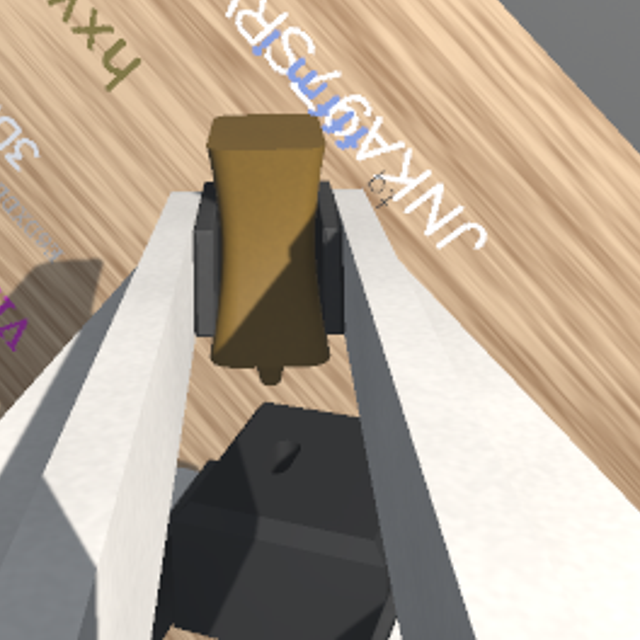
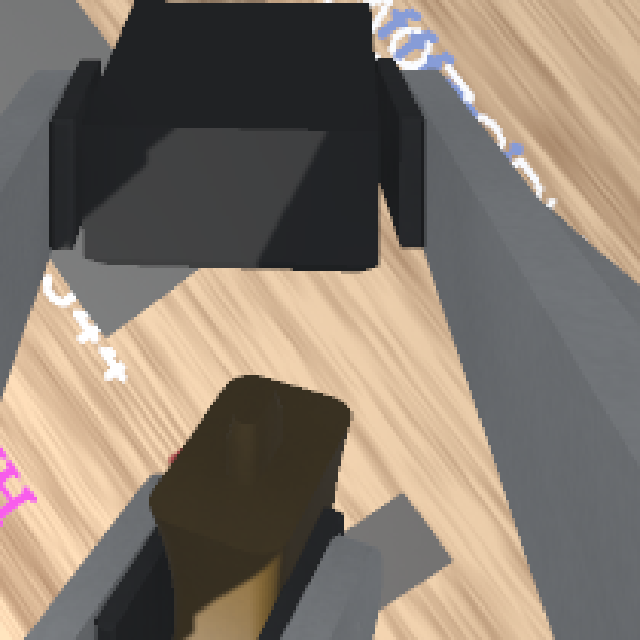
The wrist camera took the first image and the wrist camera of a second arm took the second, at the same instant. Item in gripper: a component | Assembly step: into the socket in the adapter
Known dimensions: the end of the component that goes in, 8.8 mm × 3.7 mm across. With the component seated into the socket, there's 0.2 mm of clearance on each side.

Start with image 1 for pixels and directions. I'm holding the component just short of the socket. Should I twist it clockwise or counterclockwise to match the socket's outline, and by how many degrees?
Clockwise, 21 degrees.

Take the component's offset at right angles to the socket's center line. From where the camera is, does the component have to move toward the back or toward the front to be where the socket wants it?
back

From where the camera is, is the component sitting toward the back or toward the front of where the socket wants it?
front

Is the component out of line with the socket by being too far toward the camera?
Yes

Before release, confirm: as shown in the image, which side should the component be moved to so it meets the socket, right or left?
Right

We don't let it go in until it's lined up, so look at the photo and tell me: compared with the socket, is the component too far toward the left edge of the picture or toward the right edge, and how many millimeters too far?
Toward the left edge, 1.3 mm

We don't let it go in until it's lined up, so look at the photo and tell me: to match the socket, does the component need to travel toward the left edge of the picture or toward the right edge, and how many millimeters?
Toward the right edge, 1.3 mm
